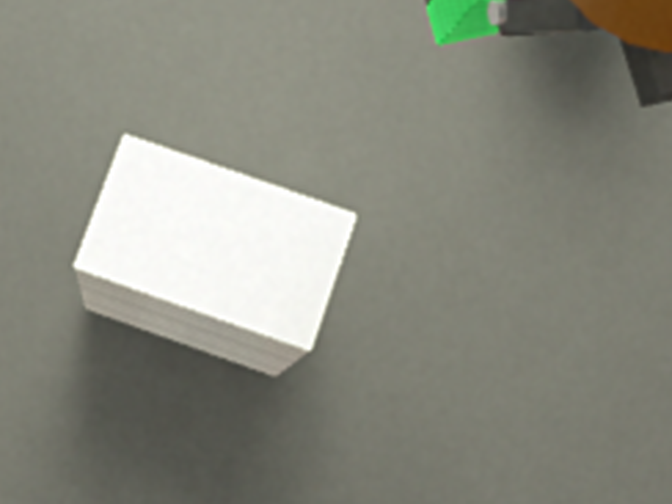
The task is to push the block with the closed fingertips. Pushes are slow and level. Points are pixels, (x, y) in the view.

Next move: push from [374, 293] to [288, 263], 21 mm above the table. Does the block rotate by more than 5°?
Yes
